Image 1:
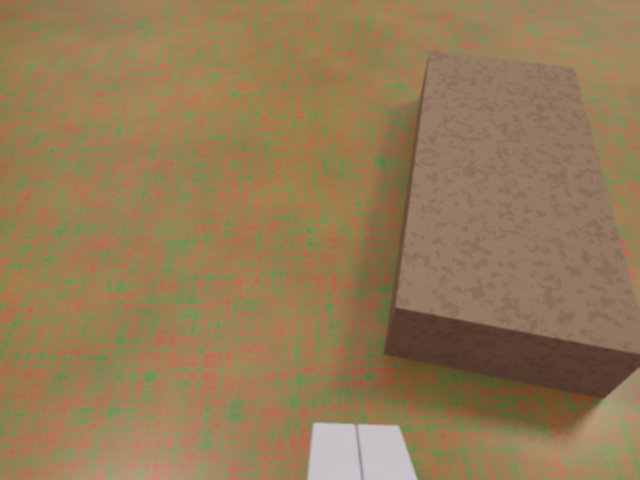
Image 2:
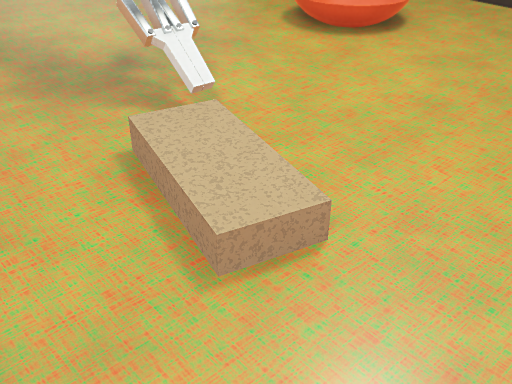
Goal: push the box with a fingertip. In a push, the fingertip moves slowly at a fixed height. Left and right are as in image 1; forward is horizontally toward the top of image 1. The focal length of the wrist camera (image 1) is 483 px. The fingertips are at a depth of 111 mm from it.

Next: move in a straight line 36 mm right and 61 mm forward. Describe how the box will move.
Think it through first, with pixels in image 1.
The push goes from [355, 442] to [459, 243].
In image 1, it goes mostly up.
The center of mass is at [496, 184]. Projected to the push's height, it's at [503, 167].
The push's line passes through the center of mass.
Pushing up, through the center of mass, slides it with almost no turn.
Answer: It slides along with almost no turn.

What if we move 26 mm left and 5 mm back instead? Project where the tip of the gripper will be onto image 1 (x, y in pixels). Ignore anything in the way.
[239, 466]

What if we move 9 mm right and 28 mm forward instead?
[384, 334]
